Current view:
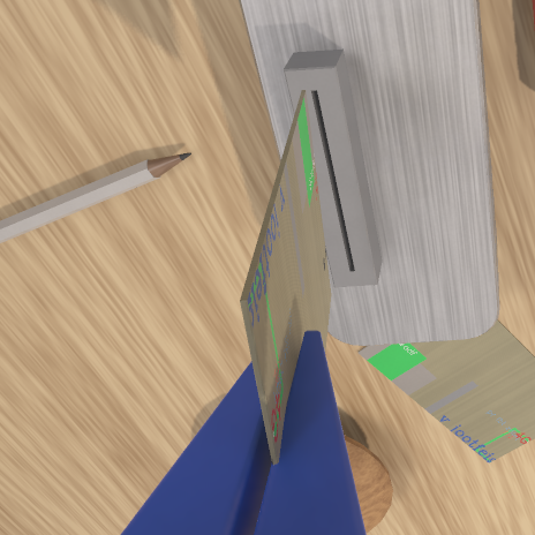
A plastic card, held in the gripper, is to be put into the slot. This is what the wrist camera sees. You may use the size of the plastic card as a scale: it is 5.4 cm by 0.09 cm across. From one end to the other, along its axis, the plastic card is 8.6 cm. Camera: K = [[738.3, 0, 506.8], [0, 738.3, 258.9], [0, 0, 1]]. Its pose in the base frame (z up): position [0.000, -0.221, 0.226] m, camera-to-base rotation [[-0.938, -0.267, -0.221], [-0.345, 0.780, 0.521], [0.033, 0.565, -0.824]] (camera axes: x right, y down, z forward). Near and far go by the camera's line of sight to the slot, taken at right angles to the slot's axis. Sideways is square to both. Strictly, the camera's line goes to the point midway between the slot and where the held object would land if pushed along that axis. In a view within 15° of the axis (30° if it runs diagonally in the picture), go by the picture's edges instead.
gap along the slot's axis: 18.4 mm
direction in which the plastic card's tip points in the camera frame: [-0.15, -0.50, 0.85]

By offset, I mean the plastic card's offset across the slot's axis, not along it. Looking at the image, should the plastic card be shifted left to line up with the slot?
No
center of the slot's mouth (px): (334, 187)

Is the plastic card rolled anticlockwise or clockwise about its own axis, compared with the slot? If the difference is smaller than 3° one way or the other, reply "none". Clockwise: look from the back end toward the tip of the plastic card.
clockwise

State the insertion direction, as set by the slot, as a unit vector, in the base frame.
[0.00, 0.00, -1.00]

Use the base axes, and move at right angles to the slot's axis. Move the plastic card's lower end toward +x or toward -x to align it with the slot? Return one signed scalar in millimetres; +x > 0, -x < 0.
-2.6

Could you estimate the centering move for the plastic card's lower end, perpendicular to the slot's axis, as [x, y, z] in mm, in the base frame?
[-2.6, 6.4, 0.0]

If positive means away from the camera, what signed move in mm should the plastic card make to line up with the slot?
+6.3 mm
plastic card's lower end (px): (317, 199)

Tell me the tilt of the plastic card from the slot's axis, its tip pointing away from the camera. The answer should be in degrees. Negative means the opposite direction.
6.5

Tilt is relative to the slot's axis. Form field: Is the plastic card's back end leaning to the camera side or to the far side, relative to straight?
The back end leans 6.5° to the camera side.
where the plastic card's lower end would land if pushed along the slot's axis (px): (330, 164)
